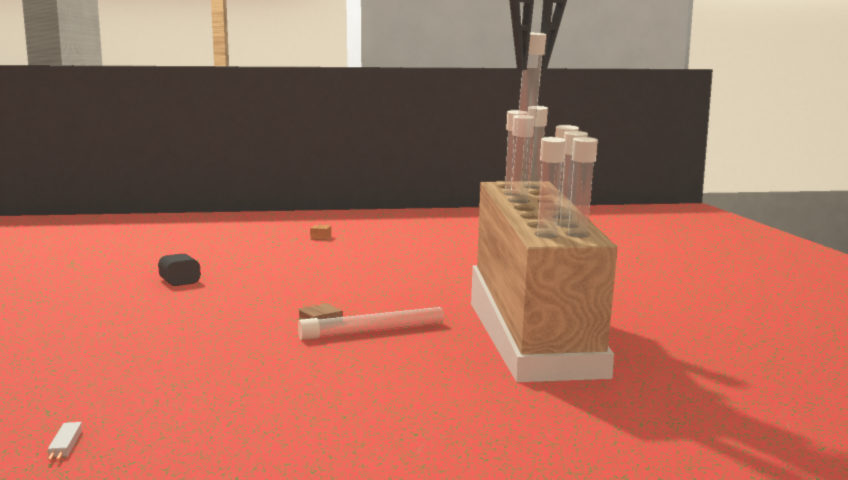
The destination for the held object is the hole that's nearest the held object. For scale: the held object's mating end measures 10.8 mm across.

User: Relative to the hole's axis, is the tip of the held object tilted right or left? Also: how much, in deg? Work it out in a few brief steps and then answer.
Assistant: Tip at (520, 193)
50 mm back along its center line: (527, 113)
If it were straight, that would be at (524, 113)
The difference has a component of 3.0 px right
At about 1.67 px/mm, that's 3.0 / 1.67 = 1.8 mm
Its tail end leans asin(1.8 / 50) = 2° that way, so its tip points left
So: Left, 2 deg
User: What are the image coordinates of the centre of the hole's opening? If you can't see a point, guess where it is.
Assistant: (525, 208)
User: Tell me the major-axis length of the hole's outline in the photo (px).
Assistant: 19 px
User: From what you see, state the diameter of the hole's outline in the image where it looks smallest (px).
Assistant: 5 px
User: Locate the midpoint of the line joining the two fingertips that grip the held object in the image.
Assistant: (532, 69)
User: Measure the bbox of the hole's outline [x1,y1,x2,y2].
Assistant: [515, 205, 534, 210]
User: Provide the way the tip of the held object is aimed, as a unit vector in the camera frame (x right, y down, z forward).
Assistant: [-0.05, 0.94, 0.33]
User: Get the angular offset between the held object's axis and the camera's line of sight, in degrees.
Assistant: 75 deg
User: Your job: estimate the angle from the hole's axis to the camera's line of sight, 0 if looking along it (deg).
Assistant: 74 deg
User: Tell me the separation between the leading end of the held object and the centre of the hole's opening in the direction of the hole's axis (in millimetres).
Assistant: 8.4 mm
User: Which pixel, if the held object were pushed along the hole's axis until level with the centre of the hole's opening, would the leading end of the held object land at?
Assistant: (519, 206)
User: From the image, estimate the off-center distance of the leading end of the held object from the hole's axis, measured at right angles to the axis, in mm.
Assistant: 5.4 mm
